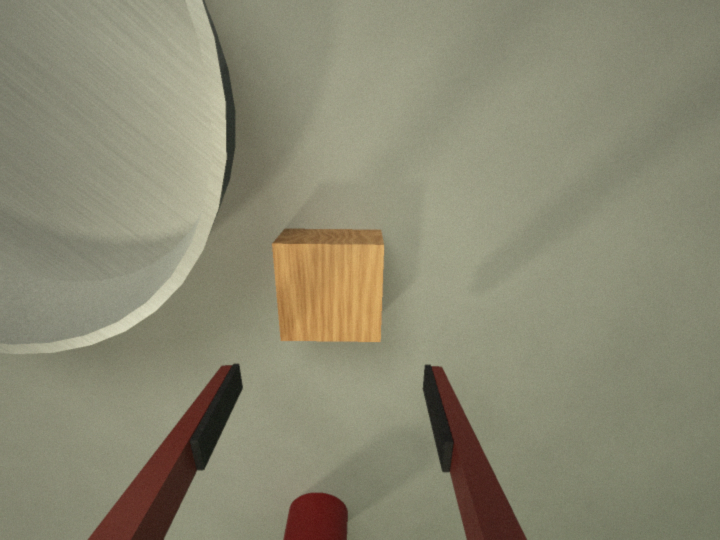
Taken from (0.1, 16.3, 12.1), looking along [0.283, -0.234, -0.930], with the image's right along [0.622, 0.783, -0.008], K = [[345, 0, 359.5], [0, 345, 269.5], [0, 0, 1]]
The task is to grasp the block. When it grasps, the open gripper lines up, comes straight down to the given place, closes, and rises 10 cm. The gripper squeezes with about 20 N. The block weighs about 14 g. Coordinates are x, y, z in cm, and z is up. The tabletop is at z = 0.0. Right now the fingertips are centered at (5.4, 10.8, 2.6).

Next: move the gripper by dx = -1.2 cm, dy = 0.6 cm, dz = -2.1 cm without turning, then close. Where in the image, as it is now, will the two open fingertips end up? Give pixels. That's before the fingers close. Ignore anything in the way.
(248, 310) and (410, 311)

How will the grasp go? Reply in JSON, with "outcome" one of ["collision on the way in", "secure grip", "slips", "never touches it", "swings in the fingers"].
{"outcome": "secure grip"}
